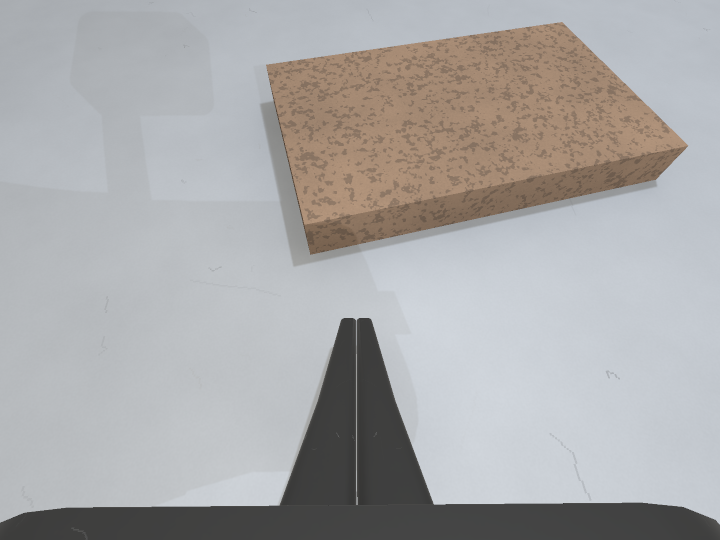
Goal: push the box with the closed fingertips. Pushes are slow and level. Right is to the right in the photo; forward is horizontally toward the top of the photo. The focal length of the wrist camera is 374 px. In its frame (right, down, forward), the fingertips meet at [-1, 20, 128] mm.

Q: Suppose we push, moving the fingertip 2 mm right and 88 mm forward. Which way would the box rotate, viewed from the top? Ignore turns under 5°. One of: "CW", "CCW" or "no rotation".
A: CW

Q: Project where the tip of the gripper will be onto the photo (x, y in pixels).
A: [362, 147]
